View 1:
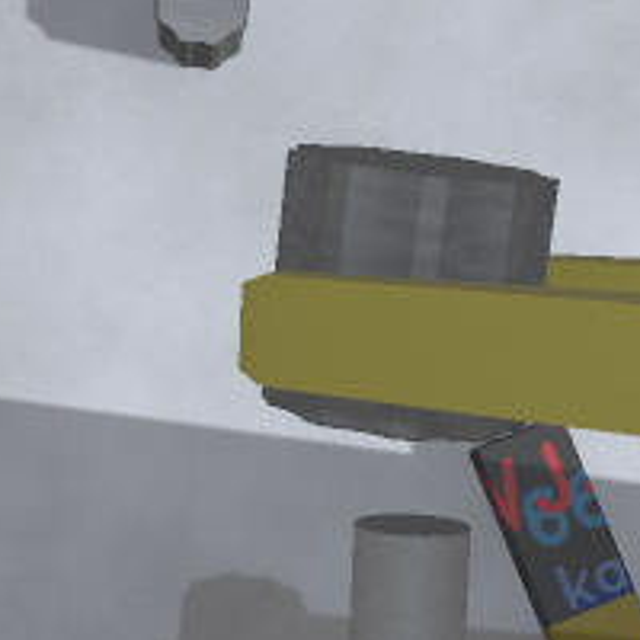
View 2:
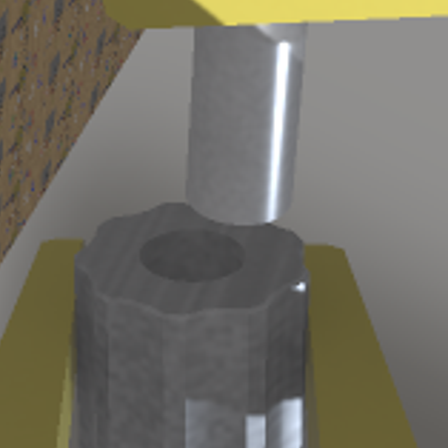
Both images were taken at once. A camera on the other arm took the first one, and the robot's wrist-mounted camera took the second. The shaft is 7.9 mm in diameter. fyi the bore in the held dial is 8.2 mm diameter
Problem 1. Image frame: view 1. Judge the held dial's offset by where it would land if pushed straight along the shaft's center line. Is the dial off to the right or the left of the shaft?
It's off to the left.

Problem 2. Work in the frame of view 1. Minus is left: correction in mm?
1.7 mm

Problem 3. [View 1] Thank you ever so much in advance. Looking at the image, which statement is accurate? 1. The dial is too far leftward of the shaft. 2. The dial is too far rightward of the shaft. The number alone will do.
1

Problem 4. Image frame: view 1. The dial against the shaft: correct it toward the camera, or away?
toward the camera

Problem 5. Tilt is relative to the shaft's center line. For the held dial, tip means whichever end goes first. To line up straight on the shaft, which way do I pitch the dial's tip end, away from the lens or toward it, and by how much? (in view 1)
Toward the lens, 4°

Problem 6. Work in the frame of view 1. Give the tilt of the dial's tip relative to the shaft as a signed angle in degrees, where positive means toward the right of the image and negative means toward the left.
-4°

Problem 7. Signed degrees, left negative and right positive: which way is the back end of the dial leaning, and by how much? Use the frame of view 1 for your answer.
+4°

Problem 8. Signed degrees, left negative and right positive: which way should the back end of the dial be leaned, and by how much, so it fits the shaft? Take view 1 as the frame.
-4°
